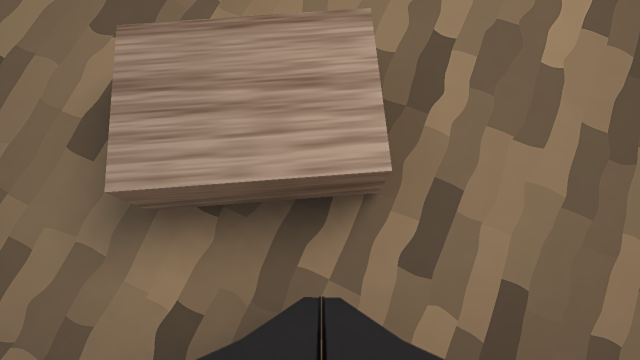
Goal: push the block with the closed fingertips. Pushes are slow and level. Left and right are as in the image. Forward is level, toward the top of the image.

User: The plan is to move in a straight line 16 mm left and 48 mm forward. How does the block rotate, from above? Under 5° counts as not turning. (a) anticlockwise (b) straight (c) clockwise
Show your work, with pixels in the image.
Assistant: The push goes from (321, 324) to (267, 155).
In the image, it goes mostly up.
The center of mass is at (254, 113).
The push's line passes through the center of mass.
Pushing up, through the center of mass, slides it with almost no turn.
Answer: b

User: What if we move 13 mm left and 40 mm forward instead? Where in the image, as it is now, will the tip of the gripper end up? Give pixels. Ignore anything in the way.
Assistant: (278, 181)

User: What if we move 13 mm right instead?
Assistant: (371, 324)

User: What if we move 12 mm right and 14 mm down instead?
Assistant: (362, 319)

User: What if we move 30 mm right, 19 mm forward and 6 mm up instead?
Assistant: (435, 252)
